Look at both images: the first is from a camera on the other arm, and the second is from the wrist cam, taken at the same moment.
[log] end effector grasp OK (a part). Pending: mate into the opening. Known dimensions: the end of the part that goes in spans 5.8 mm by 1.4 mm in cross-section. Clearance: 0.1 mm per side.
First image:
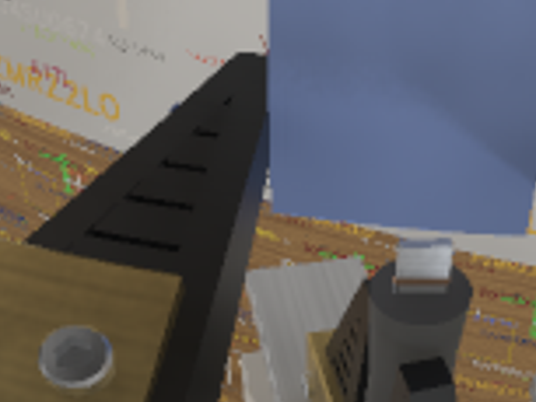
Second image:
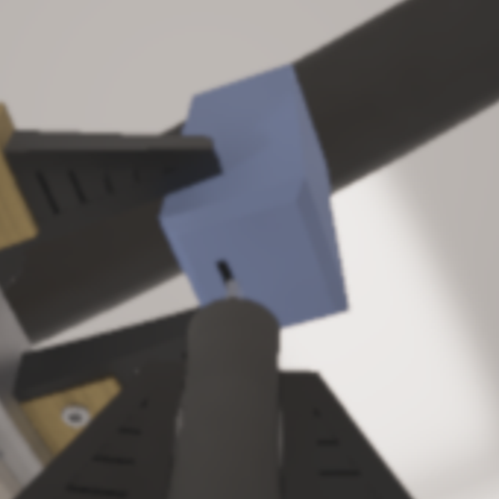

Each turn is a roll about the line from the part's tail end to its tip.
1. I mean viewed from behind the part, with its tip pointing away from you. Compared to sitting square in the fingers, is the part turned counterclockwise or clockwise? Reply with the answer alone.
counterclockwise
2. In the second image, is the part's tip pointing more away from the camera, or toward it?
away
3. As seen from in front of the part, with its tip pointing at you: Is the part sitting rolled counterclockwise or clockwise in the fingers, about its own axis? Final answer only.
clockwise
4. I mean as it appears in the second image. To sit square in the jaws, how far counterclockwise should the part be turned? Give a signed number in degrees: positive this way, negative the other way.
-14
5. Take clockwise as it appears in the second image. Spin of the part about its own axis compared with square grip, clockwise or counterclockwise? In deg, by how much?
14° counterclockwise
